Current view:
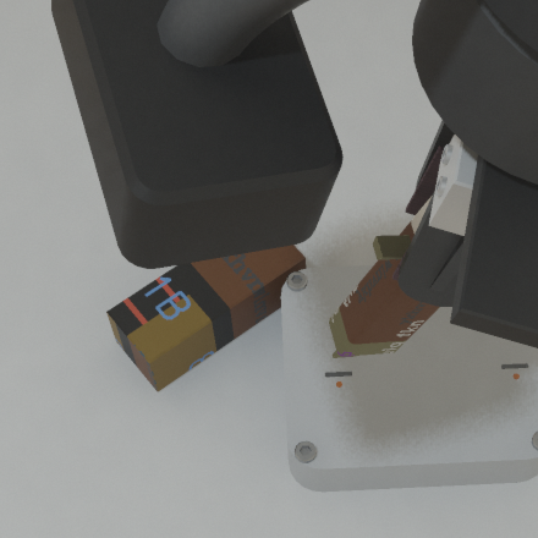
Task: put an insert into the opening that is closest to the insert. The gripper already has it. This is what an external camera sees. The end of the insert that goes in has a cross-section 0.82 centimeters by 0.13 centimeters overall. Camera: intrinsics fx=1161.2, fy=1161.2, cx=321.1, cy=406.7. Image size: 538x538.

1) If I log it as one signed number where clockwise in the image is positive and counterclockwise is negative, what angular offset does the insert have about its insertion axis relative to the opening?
-12°
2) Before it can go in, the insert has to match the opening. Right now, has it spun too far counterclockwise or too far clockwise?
counterclockwise
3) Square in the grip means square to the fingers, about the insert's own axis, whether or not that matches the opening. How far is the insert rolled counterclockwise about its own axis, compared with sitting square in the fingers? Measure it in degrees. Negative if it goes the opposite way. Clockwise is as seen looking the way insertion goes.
25
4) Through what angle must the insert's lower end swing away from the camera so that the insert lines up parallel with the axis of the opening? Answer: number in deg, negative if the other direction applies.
1
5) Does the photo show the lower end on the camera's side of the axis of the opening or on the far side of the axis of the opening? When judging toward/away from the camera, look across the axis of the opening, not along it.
camera's side
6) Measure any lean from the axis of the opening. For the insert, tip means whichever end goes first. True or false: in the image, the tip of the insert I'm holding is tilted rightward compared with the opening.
False
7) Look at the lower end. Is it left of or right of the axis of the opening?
right
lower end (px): x=344, y=355
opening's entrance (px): x=338, y=374
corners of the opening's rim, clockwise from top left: x=324, y=372, x=351, y=371, x=352, y=375, x=325, y=376
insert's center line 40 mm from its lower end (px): x=401, y=292
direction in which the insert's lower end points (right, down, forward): [-0.37, 0.39, 0.84]
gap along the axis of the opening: 20.3 mm
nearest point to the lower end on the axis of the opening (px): x=339, y=344
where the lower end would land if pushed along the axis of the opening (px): x=342, y=384
